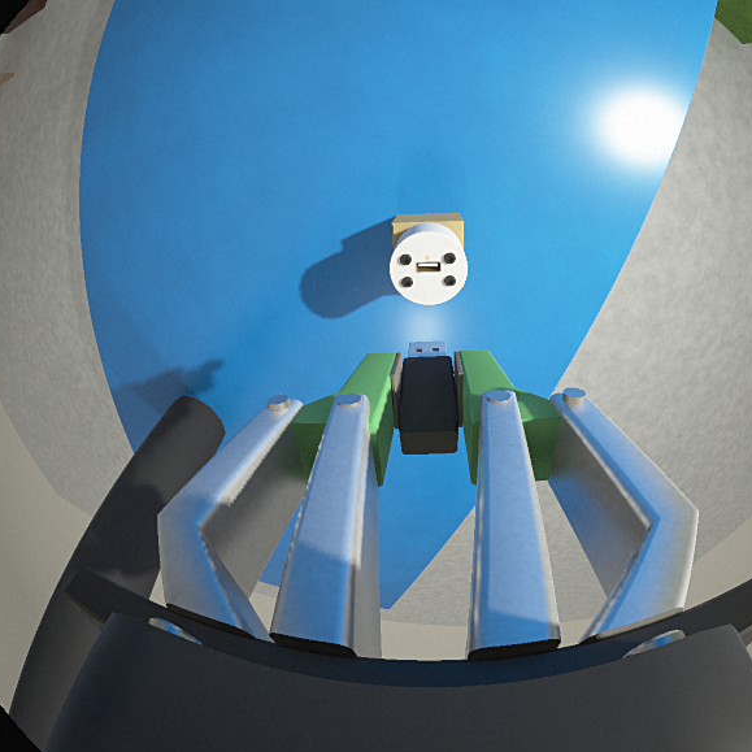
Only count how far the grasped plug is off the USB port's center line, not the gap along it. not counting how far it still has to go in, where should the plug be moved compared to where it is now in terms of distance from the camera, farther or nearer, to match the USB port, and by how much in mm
nearer, 5.1 mm
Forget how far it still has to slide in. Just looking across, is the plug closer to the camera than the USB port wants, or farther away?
farther away
